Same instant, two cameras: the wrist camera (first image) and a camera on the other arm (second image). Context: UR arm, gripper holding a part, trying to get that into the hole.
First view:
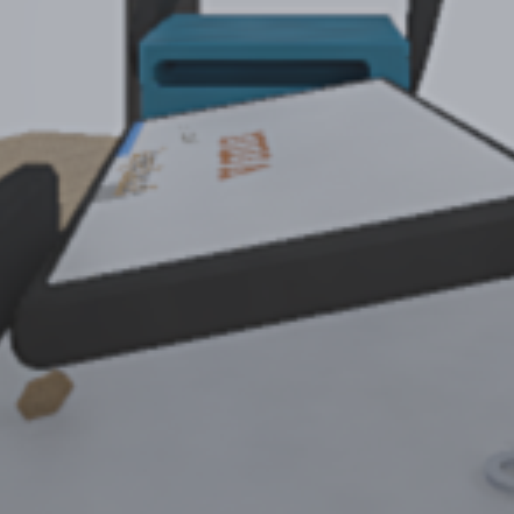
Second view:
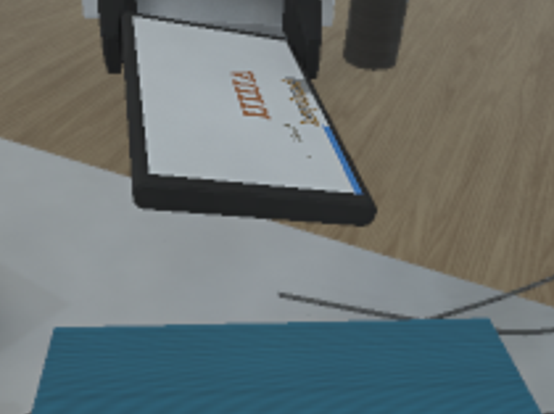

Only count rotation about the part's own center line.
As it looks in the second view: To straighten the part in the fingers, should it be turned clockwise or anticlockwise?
anticlockwise
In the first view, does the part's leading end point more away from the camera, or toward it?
away
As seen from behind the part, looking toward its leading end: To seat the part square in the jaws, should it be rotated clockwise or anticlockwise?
clockwise
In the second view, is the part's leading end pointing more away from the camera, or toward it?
toward
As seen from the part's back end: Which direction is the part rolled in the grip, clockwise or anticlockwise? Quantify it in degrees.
9° anticlockwise
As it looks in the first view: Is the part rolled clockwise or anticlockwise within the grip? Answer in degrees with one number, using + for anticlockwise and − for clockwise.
9
